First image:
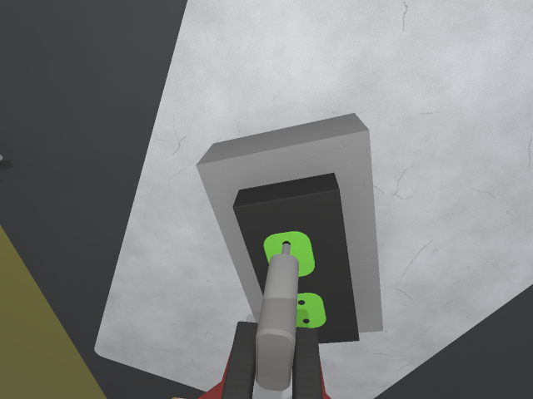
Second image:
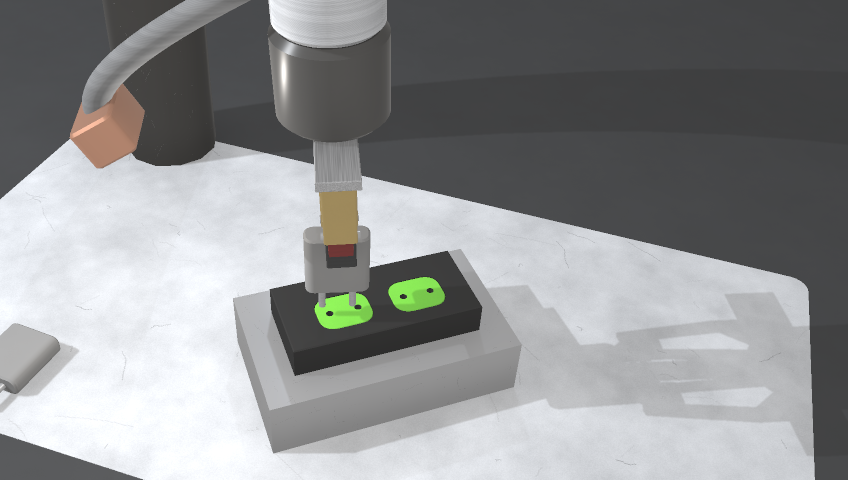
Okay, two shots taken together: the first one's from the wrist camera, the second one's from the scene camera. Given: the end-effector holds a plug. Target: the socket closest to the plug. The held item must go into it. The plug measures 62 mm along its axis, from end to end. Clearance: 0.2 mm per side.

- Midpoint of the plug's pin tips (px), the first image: [285, 258]
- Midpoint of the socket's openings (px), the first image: [289, 256]
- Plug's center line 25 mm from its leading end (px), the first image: [281, 291]
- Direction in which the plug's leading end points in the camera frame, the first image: [0.13, -0.48, 0.87]
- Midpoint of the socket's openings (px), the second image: [343, 310]
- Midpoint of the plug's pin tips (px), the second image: [337, 305]
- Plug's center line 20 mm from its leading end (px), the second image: [337, 283]
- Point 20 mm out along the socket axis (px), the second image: [343, 287]
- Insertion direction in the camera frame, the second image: [-0.06, 0.76, 0.64]
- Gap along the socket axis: 7.4 mm
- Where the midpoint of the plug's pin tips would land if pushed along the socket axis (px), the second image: [337, 313]
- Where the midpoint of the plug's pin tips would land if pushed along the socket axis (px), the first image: [285, 250]
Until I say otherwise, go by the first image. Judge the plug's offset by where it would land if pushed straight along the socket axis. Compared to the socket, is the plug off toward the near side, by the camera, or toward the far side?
Toward the near side, 4.4 mm.
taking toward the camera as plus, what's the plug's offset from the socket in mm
+4.4 mm
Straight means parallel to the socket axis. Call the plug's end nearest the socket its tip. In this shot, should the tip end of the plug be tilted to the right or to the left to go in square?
It should be tilted to the left.
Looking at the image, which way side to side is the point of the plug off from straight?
Right
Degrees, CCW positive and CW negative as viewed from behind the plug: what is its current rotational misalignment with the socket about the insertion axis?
-15°
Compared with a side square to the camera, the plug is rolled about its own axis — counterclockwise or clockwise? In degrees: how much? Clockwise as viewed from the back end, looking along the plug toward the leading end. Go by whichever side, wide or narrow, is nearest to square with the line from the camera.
2 degrees counterclockwise
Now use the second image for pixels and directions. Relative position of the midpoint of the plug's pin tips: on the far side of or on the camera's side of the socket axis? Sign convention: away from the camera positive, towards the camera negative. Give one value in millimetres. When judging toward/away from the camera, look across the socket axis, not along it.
-2.7
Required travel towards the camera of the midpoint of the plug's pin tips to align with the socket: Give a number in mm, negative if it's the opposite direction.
-2.7
